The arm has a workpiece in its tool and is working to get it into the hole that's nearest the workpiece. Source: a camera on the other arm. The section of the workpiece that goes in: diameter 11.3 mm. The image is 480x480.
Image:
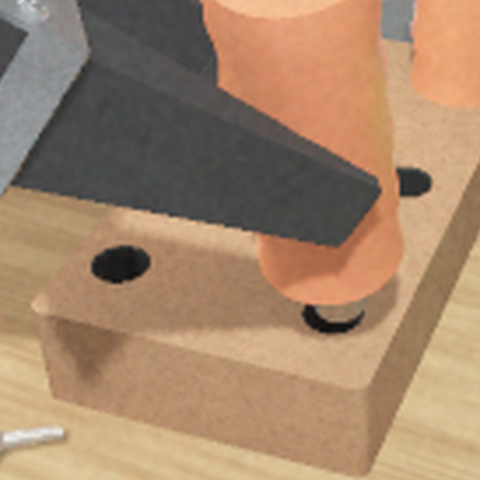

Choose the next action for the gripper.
Swing the workpiece's back end 5° to the right and 11° further from the camera, pivoting on its leading end. Move the workpiece 1.5 mm to the left and 7.8 mm further from the camera. Then slide it straight in.
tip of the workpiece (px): (339,302)
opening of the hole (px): (333,313)
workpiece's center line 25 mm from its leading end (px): (327,226)
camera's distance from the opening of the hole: 29.0 cm
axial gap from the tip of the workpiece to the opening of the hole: 9.9 mm
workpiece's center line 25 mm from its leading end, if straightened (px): (337,209)
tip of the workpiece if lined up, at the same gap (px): (332,279)
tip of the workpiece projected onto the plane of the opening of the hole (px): (340,336)
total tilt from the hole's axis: 12°
